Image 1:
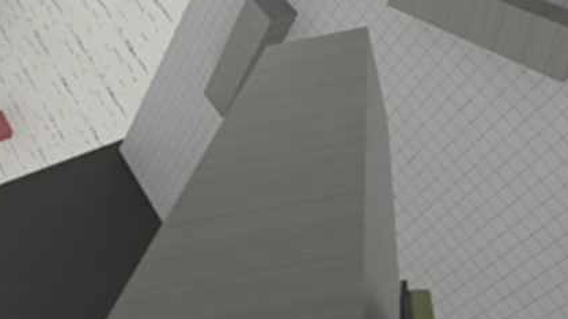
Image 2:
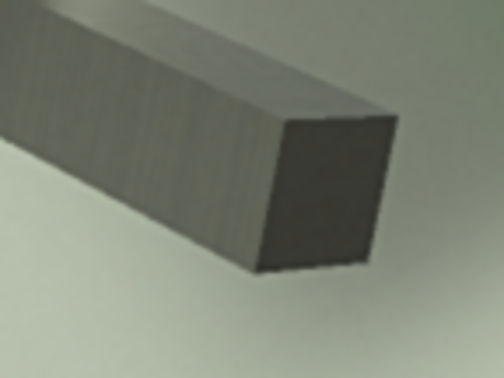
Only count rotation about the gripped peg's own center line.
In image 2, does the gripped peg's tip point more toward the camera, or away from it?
toward

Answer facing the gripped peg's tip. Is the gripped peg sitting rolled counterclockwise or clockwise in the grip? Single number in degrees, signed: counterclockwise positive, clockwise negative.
-11.9

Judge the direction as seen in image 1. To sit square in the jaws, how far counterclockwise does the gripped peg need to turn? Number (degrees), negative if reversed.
-11.9
